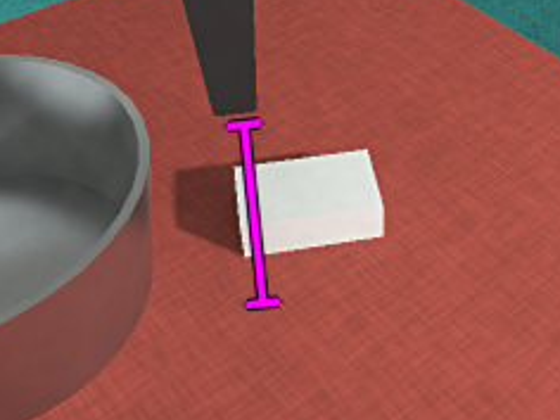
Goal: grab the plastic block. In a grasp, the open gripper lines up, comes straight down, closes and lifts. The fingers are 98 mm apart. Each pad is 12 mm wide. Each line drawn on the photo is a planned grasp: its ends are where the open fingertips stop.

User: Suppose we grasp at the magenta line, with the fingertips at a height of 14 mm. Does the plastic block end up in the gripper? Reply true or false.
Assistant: true
